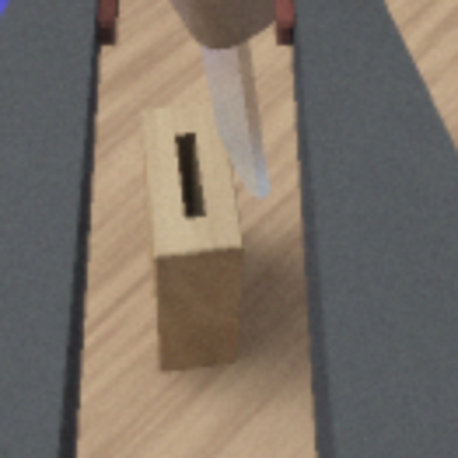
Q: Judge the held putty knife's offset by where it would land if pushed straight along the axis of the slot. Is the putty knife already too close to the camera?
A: Yes

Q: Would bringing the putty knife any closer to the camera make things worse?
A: Yes

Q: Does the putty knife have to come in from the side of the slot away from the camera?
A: No

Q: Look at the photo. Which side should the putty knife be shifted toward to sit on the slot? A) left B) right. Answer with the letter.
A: A

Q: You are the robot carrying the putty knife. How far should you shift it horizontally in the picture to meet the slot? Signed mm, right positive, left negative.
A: -10 mm

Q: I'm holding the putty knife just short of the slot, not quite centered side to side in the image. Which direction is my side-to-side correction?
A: Leftward.

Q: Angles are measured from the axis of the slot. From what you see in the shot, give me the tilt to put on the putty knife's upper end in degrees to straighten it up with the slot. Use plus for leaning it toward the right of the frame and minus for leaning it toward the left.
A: 6°

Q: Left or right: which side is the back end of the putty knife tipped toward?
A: Left

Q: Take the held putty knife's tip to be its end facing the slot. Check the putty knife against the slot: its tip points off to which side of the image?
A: Right

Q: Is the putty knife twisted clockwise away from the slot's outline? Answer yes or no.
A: No

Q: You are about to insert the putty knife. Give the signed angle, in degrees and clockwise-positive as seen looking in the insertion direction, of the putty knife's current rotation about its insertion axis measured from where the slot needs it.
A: -22°

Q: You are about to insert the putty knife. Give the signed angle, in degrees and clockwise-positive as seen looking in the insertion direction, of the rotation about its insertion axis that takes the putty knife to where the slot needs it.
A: +22°
